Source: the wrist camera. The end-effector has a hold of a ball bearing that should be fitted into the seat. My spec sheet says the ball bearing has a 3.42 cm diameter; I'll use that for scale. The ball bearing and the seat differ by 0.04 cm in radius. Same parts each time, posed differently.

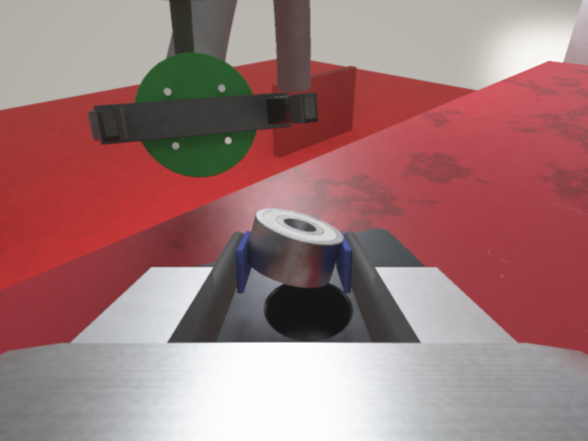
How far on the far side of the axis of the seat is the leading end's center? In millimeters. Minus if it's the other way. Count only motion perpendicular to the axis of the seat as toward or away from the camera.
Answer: 0.1

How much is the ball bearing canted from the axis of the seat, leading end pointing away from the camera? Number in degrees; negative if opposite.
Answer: -14.6

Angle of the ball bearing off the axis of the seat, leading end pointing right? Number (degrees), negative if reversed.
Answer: -15.1

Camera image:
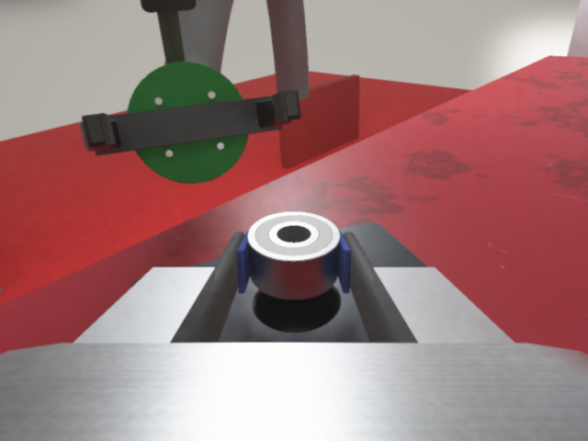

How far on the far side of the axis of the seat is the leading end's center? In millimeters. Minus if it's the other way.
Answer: -2.1

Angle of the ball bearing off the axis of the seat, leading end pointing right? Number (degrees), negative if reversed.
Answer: -3.1

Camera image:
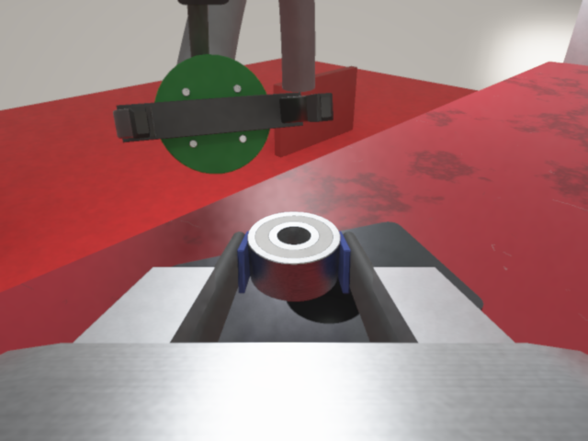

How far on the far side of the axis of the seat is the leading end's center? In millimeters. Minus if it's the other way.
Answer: -12.7

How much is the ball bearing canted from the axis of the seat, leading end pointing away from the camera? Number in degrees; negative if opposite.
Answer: 0.0

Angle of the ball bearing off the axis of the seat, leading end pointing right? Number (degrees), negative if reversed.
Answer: 0.0

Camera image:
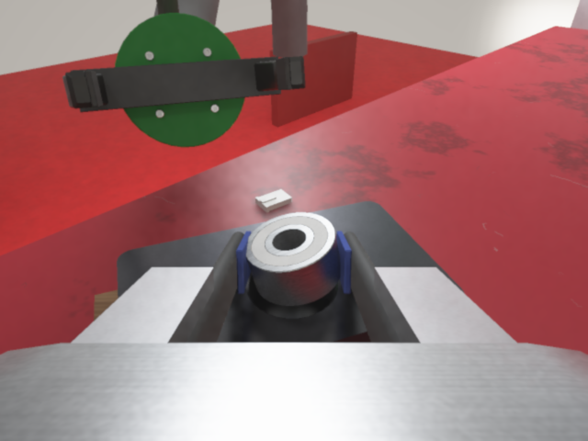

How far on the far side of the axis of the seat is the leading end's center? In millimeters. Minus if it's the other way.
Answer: -0.1

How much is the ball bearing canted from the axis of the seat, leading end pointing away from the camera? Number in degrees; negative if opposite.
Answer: 0.0

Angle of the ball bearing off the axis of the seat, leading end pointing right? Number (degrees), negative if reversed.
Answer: 11.8

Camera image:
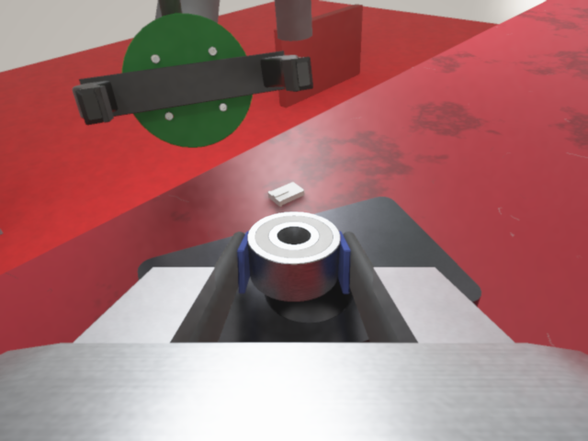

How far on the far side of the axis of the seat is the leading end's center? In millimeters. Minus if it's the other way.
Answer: -0.8

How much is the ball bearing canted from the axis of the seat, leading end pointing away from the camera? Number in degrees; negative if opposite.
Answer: -6.8

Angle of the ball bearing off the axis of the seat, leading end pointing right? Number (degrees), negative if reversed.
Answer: -3.2

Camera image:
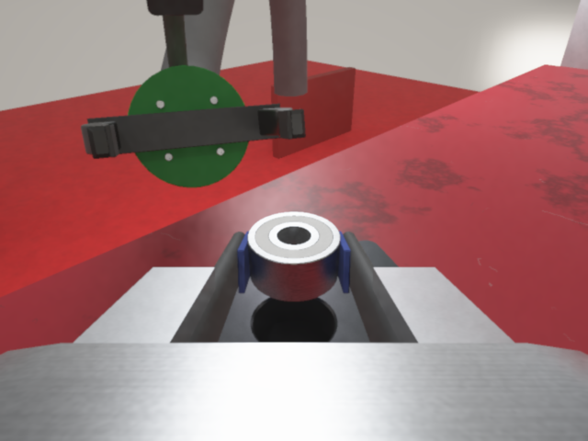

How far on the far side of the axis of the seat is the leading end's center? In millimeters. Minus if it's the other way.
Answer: 0.0

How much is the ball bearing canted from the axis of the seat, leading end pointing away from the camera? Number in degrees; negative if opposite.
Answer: 0.0

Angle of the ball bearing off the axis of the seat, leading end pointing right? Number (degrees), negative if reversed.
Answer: 0.0

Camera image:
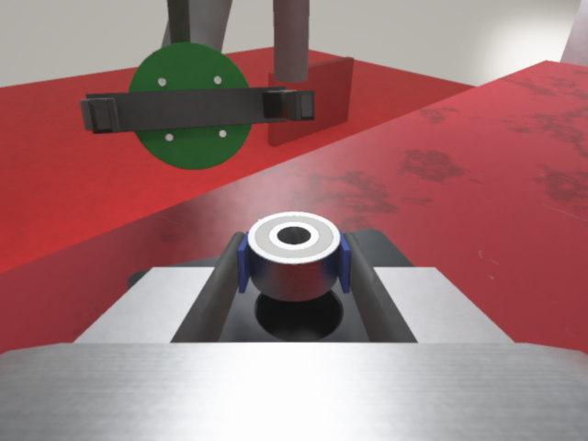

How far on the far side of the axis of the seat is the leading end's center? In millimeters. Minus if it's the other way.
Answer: 1.0

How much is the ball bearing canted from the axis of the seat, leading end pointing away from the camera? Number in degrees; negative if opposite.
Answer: -1.3

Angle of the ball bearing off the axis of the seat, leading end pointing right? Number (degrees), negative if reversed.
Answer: 2.1

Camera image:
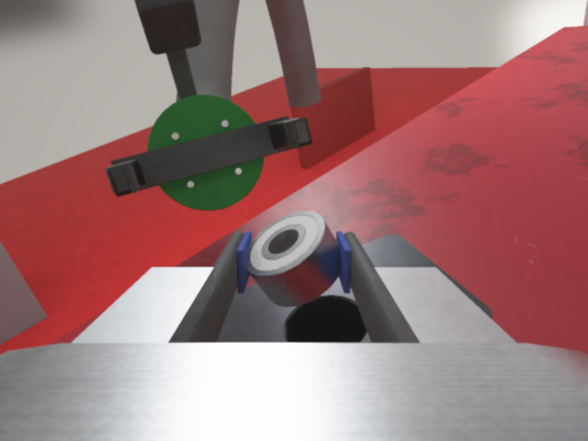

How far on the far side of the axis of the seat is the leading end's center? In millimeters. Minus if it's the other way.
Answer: -1.3

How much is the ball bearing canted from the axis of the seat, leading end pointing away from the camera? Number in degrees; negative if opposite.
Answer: 2.6

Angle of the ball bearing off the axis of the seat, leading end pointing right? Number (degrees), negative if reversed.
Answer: 18.1
